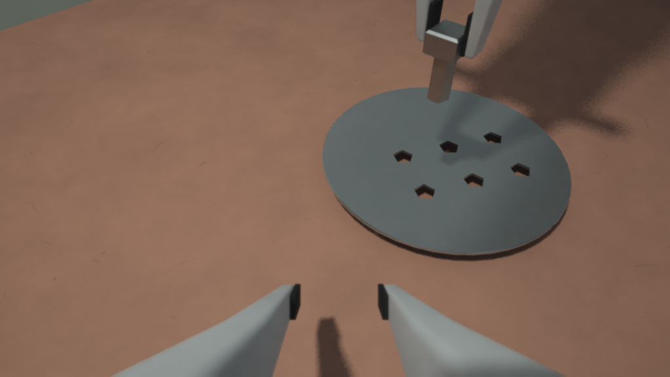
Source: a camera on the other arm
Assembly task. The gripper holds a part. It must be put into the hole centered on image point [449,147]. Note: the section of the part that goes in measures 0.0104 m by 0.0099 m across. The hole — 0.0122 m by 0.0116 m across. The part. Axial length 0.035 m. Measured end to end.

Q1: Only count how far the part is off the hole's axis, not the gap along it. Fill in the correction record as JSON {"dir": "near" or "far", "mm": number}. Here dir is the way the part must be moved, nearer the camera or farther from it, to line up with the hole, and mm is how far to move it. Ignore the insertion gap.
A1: {"dir": "far", "mm": 40.7}

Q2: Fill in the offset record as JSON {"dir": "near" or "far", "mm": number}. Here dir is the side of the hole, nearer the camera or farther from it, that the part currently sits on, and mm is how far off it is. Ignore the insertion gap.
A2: {"dir": "near", "mm": 40.7}

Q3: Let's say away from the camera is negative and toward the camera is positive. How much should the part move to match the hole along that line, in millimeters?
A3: -40.7 mm

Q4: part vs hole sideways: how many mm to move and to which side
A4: 11.9 mm, right

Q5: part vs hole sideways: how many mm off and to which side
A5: 11.9 mm, left

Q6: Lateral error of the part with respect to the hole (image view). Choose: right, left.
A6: Left
